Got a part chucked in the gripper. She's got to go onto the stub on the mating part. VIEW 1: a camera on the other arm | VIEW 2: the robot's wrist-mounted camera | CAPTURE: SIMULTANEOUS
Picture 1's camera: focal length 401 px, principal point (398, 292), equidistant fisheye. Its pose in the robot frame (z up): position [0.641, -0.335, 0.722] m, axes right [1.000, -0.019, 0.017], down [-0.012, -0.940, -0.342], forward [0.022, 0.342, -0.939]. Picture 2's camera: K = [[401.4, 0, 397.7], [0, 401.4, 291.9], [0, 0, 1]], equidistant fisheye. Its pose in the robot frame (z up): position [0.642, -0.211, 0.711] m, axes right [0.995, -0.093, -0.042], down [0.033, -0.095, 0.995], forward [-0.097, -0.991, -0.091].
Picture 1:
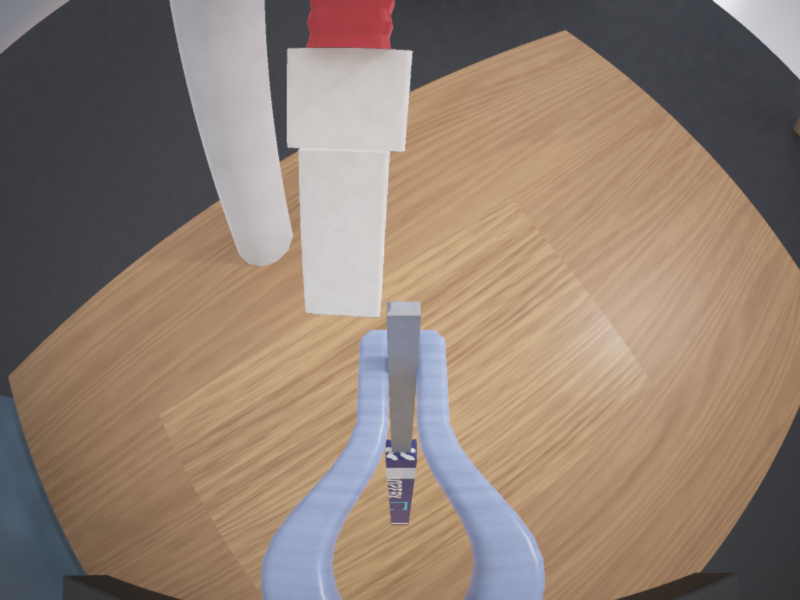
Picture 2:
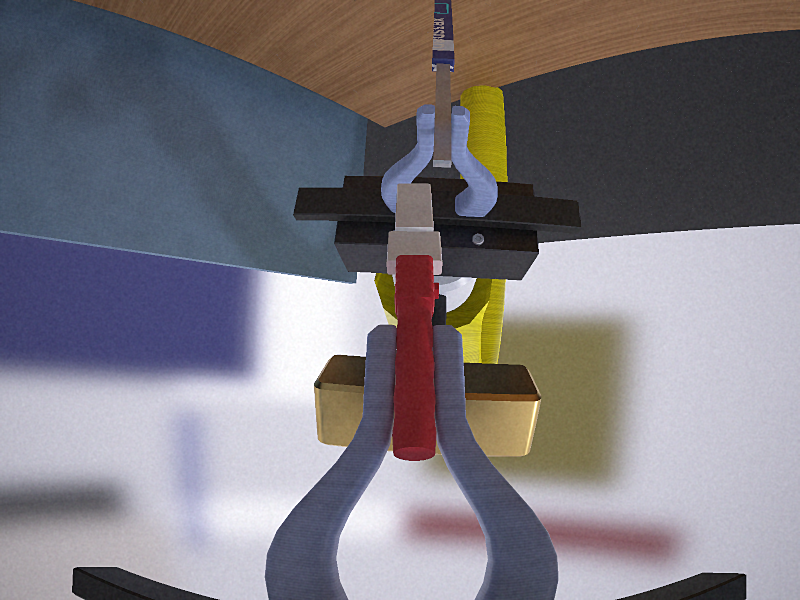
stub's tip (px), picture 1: (403, 305)
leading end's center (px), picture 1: (345, 301)
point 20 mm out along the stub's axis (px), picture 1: (405, 190)
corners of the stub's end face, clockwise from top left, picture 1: (391, 301), (416, 301), (416, 308), (391, 308)
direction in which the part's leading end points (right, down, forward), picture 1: [-0.07, 0.84, 0.53]
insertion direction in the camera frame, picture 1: [0.00, 0.69, 0.73]
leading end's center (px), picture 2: (413, 193)
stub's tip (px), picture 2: (442, 165)
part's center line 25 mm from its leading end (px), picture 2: (414, 251)
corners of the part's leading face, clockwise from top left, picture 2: (397, 183), (430, 183), (429, 203), (397, 203)
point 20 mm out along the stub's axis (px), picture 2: (440, 219)
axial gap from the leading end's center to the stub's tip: 6.6 mm
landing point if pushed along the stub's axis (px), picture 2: (415, 177)
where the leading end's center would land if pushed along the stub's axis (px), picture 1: (349, 332)

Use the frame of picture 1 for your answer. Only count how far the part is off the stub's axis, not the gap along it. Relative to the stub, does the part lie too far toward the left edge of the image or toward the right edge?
It lies too far toward the left edge.

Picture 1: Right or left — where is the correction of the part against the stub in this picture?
Right

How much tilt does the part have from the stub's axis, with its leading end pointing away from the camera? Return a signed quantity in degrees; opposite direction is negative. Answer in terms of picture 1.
-14

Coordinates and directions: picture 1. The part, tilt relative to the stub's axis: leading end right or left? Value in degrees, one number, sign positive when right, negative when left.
-5

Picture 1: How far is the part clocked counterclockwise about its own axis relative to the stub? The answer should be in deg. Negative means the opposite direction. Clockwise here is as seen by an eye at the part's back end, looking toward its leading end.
-1

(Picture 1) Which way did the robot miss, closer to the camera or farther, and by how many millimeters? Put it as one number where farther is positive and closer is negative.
-4.6 mm

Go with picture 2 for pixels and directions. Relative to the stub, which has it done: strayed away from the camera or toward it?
away

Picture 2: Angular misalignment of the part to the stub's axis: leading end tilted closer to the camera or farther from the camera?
farther

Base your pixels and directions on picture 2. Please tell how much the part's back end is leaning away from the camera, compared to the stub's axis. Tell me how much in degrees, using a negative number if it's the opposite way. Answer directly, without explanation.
-15
